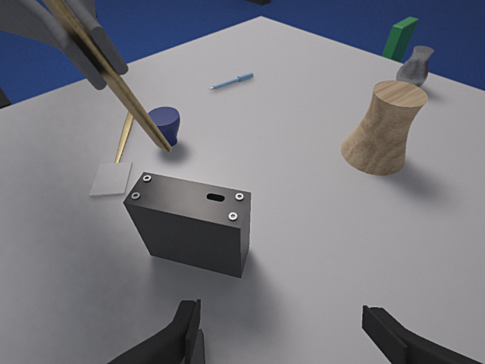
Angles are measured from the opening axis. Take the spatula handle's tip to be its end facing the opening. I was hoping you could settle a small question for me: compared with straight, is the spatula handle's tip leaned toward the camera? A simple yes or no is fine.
No
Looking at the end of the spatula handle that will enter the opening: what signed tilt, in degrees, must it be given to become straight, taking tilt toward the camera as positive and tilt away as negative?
19°
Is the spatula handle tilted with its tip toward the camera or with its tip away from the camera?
It's tilted 19° with its tip away from the camera.
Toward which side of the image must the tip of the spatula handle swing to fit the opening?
Left
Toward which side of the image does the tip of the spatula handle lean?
Right
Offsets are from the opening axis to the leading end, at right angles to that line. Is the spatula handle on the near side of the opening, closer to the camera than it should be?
No
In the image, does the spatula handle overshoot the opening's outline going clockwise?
Yes.
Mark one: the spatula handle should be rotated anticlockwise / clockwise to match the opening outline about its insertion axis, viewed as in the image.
anticlockwise
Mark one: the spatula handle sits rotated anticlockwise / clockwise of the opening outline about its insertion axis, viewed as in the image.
clockwise
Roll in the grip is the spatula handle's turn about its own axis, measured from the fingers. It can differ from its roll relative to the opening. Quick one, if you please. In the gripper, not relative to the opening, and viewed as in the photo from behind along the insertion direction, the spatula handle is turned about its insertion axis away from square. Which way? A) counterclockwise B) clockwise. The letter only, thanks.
A
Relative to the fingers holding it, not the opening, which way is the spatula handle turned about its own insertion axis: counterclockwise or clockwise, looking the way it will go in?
Counterclockwise
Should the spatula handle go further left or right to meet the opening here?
right
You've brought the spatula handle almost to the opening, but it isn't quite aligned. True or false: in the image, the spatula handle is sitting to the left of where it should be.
True
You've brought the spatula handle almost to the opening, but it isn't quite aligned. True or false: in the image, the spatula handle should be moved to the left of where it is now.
False
